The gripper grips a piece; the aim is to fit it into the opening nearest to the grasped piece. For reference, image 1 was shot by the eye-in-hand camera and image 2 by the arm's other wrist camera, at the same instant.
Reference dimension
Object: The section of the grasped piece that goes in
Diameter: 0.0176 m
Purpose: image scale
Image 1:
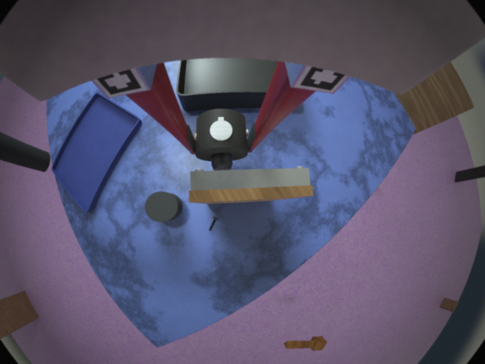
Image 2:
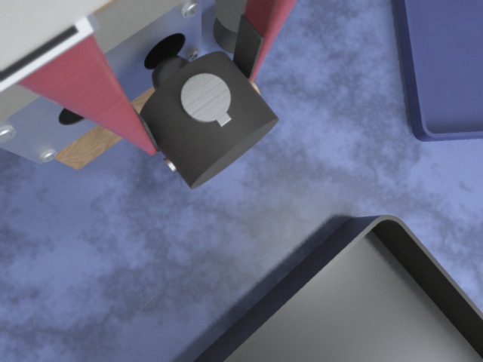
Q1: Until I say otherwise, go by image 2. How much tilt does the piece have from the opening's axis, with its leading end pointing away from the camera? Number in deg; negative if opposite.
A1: 0
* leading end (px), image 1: (222, 169)
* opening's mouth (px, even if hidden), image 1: (217, 176)
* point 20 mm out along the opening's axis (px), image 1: (217, 152)
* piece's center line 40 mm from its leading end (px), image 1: (221, 124)
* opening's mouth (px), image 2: (165, 52)
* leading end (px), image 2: (165, 67)
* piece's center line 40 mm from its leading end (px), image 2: (229, 147)
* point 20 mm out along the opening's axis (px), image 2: (196, 91)
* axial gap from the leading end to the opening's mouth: 5.3 mm
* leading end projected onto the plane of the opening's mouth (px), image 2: (157, 57)
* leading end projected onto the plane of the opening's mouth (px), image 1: (222, 176)
